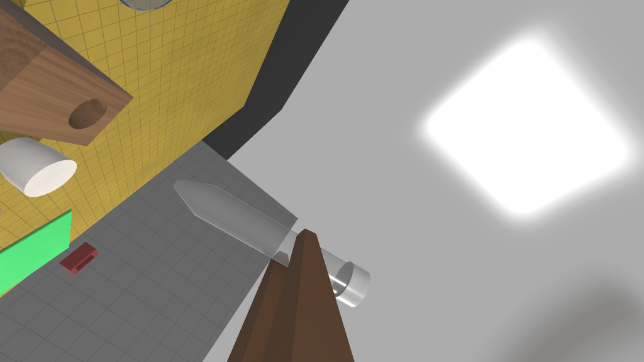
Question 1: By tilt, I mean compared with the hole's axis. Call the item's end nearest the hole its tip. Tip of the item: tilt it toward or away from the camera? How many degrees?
Toward, 2.2°
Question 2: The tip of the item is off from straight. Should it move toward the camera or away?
toward
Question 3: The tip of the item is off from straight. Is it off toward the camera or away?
away
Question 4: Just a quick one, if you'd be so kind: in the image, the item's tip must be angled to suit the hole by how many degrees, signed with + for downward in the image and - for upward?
-7.6°
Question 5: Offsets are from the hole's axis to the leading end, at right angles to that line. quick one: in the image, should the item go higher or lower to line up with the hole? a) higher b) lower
a
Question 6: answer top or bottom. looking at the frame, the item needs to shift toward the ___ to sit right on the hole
top
